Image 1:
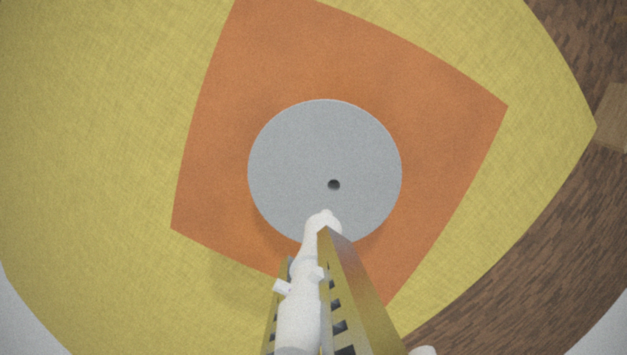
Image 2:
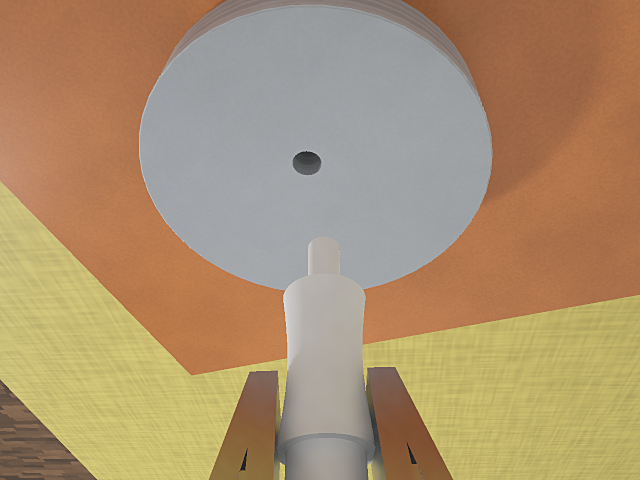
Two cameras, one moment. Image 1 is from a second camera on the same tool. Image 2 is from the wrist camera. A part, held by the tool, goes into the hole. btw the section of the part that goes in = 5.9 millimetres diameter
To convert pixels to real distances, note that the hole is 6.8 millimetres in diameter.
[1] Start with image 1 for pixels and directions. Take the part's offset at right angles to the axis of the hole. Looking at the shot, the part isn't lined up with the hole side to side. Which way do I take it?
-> Right
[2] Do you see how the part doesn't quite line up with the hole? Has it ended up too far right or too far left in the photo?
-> It's ended up too far left.
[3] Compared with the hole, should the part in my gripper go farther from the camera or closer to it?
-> It should go closer to the camera.
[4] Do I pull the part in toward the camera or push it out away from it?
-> Pull it in toward the camera, 4 mm.
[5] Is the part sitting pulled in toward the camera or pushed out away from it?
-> Pushed out away from the camera, 4 mm.
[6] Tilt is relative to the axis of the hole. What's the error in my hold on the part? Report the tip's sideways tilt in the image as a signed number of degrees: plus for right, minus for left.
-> 3°
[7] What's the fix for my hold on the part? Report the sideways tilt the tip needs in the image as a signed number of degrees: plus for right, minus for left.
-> -3°
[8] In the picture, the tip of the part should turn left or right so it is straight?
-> left
